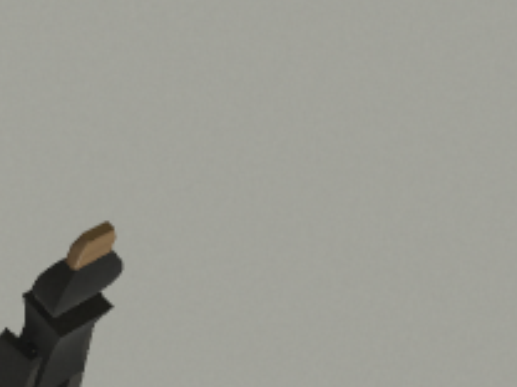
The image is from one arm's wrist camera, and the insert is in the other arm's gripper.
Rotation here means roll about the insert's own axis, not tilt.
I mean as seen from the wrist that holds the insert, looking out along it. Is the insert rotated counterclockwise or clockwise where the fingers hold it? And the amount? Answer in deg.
Counterclockwise, 11°

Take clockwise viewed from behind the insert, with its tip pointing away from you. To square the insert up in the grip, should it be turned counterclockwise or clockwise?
Clockwise
